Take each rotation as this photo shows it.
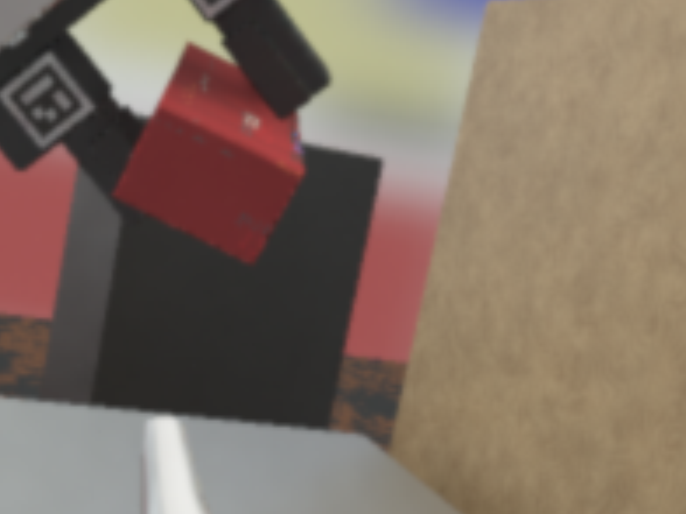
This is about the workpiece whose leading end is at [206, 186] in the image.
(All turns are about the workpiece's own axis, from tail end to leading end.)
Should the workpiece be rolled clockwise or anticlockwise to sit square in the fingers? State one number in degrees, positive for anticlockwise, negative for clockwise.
-26

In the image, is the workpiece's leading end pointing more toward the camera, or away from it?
toward

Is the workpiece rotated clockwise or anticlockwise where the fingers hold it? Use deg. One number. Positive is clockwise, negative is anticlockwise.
-26
